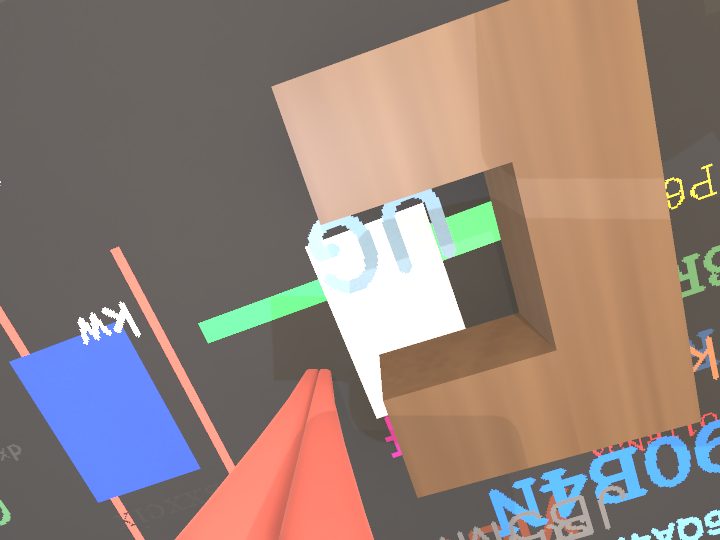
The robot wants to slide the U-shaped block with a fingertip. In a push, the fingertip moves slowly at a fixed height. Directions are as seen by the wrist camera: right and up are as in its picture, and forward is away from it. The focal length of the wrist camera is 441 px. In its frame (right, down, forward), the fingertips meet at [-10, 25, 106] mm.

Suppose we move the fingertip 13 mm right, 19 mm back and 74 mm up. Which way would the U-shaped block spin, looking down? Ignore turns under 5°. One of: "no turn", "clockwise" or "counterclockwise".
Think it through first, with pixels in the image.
The push goes from [319, 376] to [376, 23].
In the image, it goes mostly up.
The center of mass is at [510, 251]. Projected to the push's height, it's at [501, 245].
The push's line passes left of the center of mass.
Pushing up, left of the center of mass, turns it clockwise.
Answer: clockwise
